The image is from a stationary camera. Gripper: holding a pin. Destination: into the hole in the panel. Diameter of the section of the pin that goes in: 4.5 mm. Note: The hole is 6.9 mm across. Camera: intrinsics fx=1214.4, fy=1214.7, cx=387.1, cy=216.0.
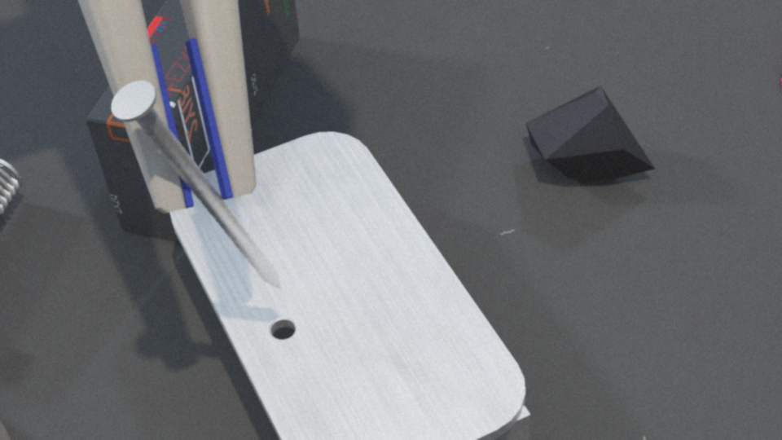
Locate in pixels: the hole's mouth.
[282, 328]
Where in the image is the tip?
[280, 288]
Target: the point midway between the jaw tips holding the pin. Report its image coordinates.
[208, 203]
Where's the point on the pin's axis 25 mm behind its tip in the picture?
[241, 238]
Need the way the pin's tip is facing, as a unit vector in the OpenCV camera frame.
[0.31, 0.53, 0.79]
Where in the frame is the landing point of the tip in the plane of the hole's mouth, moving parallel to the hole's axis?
[287, 326]
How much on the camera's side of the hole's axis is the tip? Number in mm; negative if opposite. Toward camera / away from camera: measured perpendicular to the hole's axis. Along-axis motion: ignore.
-0.3
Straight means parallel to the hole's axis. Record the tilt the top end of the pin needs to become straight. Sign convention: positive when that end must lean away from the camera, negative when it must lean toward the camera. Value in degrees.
4.3°
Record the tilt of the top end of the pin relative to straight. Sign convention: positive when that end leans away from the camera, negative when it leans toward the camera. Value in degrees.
-4.3°
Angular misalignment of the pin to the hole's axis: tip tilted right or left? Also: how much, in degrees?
16.4° right
